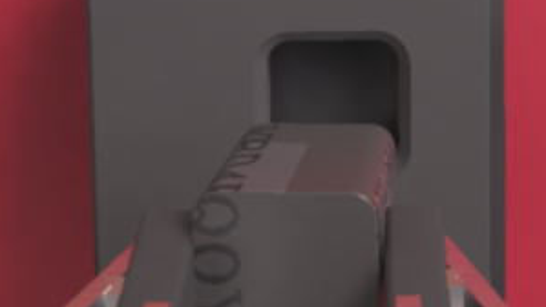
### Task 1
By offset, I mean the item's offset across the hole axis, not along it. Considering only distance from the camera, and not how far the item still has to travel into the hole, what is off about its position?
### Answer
It is too far from the camera
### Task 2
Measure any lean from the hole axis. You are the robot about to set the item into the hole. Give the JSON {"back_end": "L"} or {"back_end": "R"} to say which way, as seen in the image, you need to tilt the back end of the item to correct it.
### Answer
{"back_end": "R"}
